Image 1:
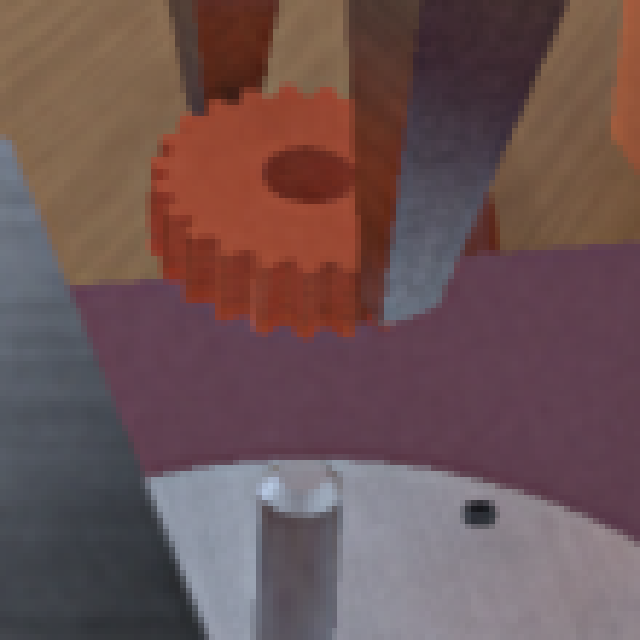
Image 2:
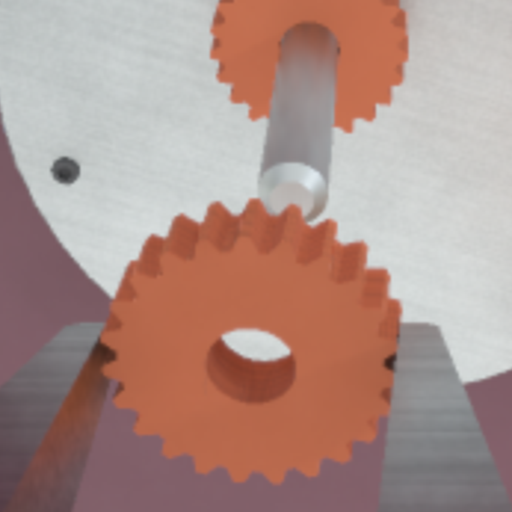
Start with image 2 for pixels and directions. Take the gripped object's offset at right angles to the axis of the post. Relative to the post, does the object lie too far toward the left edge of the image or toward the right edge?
It lies too far toward the left edge.

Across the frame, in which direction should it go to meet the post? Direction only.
right

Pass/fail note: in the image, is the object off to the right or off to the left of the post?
Off to the left

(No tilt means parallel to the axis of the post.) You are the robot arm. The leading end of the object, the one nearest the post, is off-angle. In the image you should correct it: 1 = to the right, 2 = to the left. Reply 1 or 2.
2

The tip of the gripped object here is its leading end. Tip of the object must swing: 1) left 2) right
1

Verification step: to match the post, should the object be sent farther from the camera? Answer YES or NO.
YES

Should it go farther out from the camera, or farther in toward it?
Farther out from the camera, 1.5 mm.
